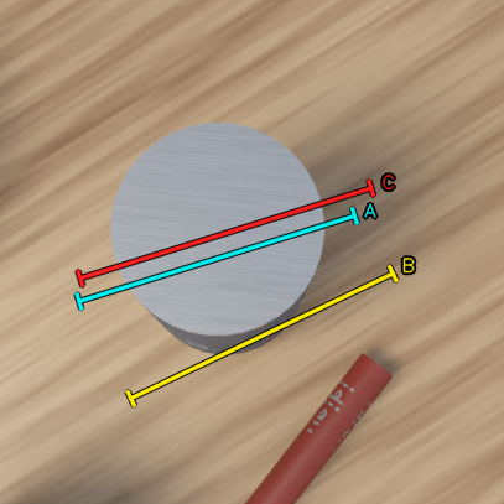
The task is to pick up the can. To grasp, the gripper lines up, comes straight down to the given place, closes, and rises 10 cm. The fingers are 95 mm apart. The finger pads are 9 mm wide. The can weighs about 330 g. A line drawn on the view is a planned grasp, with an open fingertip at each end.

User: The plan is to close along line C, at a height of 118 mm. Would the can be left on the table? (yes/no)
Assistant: no
